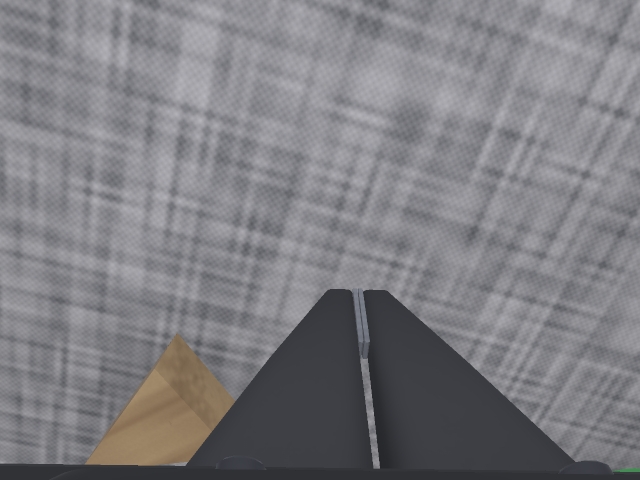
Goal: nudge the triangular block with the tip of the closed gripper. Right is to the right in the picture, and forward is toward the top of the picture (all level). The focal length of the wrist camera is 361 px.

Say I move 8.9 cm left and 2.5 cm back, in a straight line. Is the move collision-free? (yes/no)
no

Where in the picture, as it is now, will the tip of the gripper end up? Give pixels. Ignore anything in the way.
[17, 381]

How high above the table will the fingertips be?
0.8 cm
